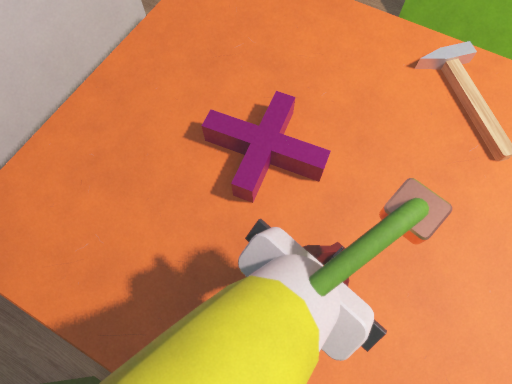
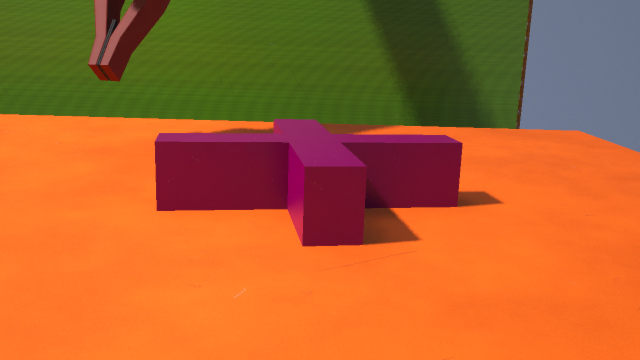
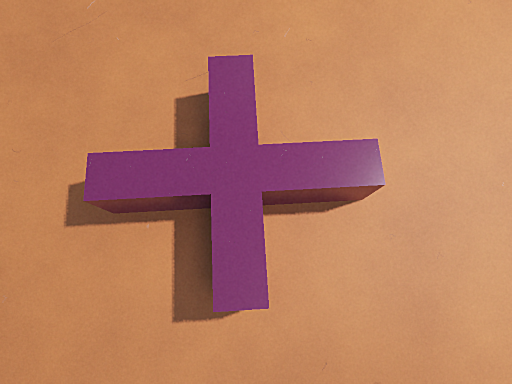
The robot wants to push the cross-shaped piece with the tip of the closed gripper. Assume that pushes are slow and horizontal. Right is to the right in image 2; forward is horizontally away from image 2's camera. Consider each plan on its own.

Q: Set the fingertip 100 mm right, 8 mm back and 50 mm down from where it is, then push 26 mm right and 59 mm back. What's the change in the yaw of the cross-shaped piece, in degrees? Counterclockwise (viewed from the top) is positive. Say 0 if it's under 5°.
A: -22

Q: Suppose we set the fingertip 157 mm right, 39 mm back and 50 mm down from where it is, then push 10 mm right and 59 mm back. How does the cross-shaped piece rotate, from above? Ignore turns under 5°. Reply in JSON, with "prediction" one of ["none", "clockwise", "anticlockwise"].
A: {"prediction": "clockwise"}

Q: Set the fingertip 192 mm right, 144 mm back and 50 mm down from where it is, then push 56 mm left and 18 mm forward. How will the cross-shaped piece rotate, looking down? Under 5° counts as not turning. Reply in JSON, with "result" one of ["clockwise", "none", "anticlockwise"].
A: {"result": "clockwise"}

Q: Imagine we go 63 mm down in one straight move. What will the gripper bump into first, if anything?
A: The table

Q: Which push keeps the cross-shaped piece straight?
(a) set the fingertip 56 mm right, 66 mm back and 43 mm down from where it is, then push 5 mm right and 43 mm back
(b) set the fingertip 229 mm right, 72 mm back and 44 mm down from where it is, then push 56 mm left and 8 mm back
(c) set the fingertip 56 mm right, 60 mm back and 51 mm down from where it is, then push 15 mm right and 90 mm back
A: (b)

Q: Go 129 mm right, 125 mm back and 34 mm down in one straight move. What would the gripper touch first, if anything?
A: The cross-shaped piece
